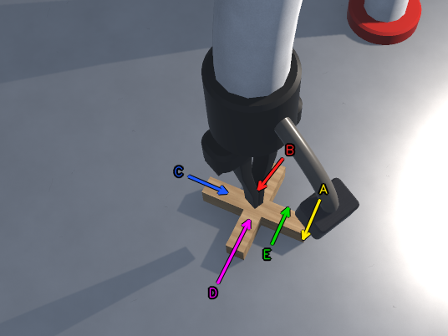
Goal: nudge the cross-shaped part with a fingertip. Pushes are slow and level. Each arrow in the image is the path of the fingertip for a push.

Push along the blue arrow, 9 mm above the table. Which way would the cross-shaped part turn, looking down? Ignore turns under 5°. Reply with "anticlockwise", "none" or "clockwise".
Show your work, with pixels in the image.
The push goes from (189, 176) to (226, 192).
In the image, it goes mostly right.
The center of mass is at (256, 209).
The push's line passes through the center of mass.
Pushing right, through the center of mass, slides it with almost no turn.
Answer: none
